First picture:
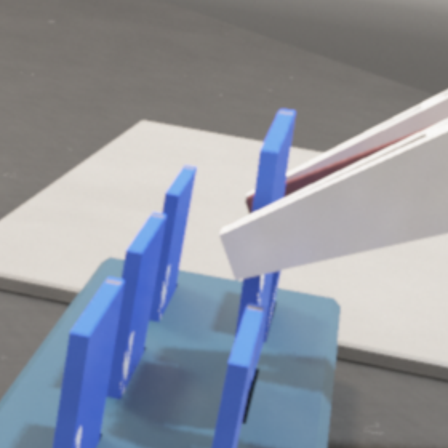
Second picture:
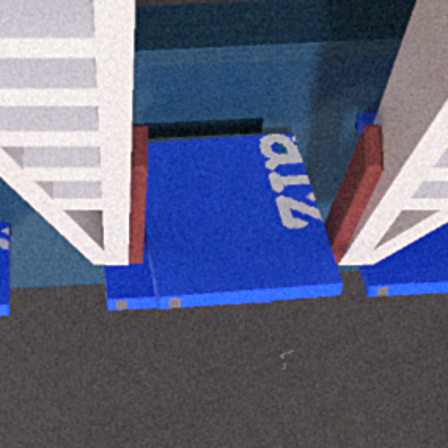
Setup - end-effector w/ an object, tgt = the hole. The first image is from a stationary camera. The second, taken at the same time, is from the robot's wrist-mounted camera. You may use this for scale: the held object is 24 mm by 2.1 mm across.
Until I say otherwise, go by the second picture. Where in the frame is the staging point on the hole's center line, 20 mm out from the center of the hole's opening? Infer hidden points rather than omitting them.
(192, 212)
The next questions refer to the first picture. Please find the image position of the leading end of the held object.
(245, 375)
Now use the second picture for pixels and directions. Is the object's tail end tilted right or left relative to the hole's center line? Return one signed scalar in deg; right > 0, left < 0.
3
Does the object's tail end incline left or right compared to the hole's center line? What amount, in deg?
right, 3°
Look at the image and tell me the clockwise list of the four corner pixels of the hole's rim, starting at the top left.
(95, 125), (263, 117), (262, 133), (96, 141)
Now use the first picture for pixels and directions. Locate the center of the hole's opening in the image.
(243, 393)
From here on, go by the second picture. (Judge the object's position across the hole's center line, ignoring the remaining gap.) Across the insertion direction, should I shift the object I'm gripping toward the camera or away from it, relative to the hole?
I should shift it toward the camera.
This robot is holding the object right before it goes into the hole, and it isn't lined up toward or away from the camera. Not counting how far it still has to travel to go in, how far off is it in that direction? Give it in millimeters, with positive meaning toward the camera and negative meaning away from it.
-1 mm
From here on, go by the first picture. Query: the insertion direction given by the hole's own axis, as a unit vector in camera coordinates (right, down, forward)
[-0.13, 0.89, 0.43]
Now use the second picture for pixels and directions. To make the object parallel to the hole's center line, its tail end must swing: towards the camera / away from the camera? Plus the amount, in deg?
towards, 4°
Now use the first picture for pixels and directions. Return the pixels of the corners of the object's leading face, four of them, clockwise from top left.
(247, 344), (262, 346), (242, 409), (226, 407)
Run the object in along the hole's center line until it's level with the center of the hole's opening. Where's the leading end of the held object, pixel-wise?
(239, 402)
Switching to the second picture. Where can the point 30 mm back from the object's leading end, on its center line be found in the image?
(248, 286)
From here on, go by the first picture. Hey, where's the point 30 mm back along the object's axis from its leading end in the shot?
(276, 145)
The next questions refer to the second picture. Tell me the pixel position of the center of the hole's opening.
(179, 129)
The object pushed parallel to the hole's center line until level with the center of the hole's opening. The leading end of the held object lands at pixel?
(208, 128)
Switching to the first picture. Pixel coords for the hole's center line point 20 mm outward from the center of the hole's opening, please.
(272, 247)
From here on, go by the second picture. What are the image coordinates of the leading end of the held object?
(210, 143)
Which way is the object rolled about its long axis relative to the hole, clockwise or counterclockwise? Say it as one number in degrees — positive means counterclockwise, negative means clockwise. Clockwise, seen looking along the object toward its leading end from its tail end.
-1
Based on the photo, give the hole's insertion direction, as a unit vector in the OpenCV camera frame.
[-0.06, -0.74, 0.67]
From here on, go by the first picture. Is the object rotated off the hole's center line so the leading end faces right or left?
right
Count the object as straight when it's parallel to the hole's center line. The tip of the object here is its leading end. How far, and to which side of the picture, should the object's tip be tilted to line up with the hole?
3° to the left
